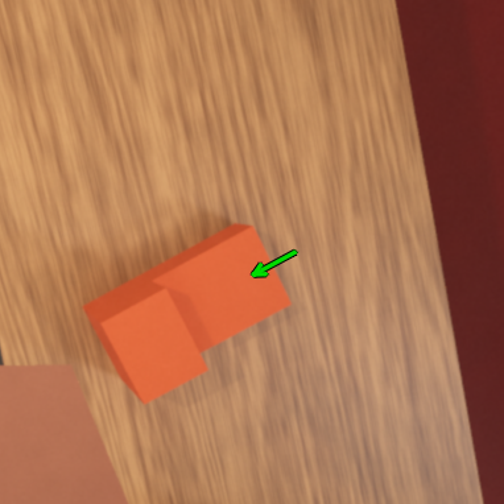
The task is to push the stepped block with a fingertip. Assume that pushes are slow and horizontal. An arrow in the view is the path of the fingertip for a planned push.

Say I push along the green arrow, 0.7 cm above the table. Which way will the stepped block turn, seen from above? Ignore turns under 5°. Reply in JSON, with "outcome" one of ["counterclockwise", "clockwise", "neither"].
{"outcome": "neither"}
